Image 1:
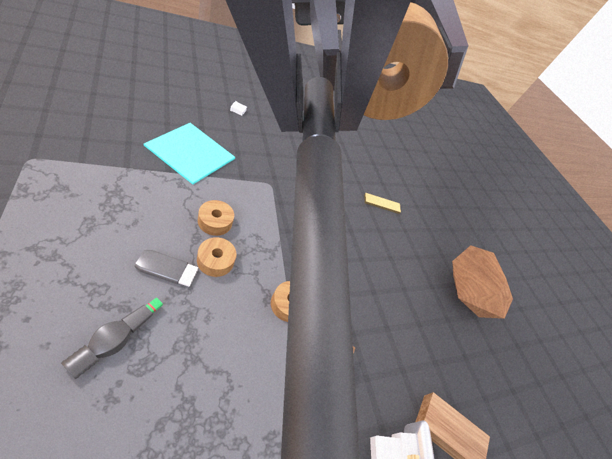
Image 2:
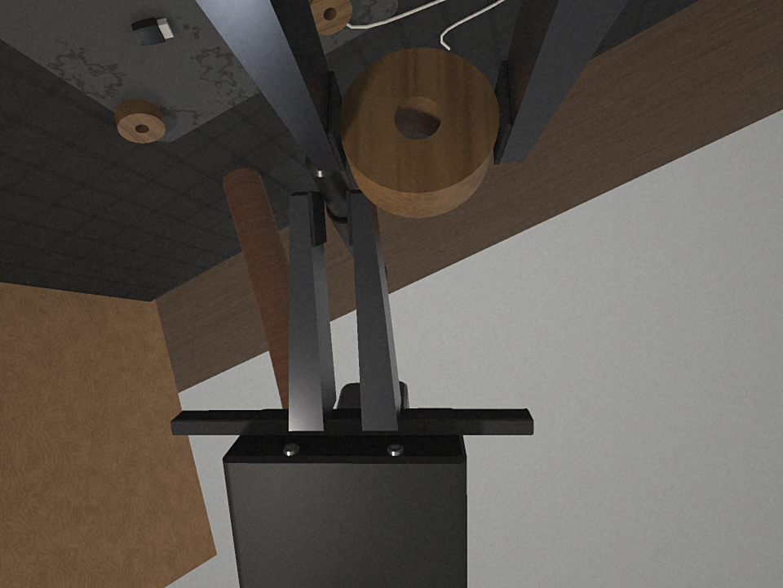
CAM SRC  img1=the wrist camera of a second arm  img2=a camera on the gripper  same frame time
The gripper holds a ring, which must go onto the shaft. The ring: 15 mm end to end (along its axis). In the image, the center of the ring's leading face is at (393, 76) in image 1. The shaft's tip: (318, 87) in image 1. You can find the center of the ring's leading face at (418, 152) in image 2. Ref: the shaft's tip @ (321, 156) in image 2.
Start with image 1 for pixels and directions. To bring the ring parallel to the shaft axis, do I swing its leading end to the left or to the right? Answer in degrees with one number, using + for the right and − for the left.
0
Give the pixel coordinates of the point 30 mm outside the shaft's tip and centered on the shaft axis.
(318, 46)
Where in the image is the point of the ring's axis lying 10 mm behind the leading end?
(390, 62)
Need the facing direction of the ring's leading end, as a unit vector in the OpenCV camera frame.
[-0.02, 0.81, -0.58]
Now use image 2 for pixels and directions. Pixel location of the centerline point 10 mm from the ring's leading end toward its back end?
(418, 130)
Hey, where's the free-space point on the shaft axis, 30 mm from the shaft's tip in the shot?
(287, 82)
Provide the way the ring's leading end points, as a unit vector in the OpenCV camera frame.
[0.07, 0.19, 0.98]
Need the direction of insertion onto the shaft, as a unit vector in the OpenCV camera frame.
[0.07, 0.19, 0.98]
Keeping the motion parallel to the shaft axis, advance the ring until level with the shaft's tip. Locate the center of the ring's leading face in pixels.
(418, 157)
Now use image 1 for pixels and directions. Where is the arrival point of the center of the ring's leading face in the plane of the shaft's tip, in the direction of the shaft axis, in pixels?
(394, 81)
